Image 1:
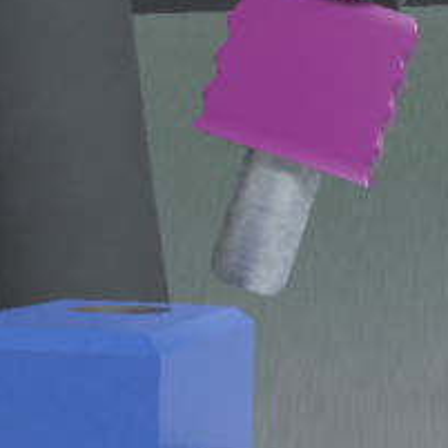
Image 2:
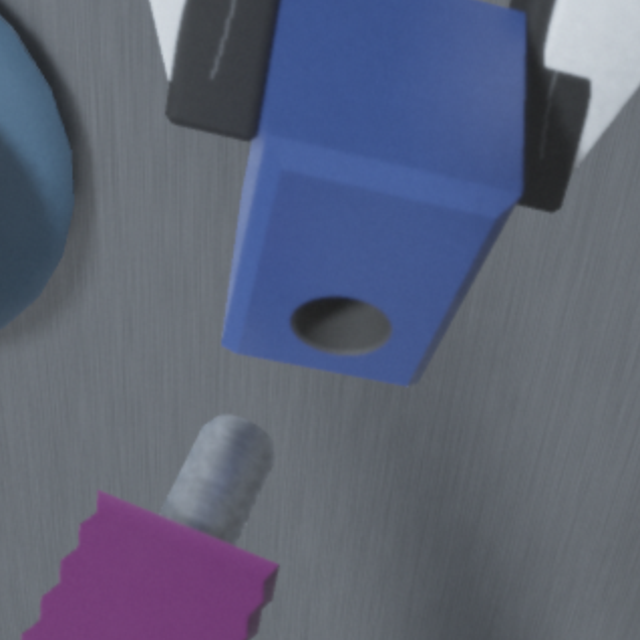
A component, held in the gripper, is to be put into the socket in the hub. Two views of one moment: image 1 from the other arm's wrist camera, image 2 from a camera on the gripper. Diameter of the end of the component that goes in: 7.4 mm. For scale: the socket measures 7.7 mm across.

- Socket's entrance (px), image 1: (120, 309)
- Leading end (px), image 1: (243, 285)
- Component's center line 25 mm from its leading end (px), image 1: (326, 35)
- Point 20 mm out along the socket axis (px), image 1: (126, 57)
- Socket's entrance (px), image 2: (341, 327)
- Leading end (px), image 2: (243, 434)
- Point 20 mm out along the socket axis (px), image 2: (320, 556)
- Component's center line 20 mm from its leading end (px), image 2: (154, 619)
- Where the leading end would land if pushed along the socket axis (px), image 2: (245, 424)
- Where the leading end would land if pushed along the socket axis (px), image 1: (243, 296)
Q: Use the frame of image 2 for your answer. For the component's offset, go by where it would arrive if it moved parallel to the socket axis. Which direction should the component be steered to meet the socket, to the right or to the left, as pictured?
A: It should be steered to the right.
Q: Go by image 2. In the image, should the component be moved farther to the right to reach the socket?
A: Yes
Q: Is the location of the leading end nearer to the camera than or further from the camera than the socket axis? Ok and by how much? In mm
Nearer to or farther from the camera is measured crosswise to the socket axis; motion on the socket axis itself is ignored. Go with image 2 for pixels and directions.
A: Further, 18.1 mm
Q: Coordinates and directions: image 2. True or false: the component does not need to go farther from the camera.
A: True
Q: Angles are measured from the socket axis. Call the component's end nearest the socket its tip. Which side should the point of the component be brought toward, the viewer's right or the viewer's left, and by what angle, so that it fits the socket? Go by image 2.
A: The viewer's left, 17°
